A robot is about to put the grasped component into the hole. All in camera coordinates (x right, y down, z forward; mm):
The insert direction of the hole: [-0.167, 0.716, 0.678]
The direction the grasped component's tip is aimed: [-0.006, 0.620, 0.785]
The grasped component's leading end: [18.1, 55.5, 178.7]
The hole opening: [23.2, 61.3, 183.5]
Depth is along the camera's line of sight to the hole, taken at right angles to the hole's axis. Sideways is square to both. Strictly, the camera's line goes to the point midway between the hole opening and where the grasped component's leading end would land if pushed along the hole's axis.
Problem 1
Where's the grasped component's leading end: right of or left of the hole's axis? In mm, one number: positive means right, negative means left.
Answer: -5.8
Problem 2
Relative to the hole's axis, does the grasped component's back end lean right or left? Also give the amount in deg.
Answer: 4° left
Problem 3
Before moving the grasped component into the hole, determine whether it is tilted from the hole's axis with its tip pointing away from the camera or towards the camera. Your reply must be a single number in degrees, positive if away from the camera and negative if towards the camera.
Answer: 12
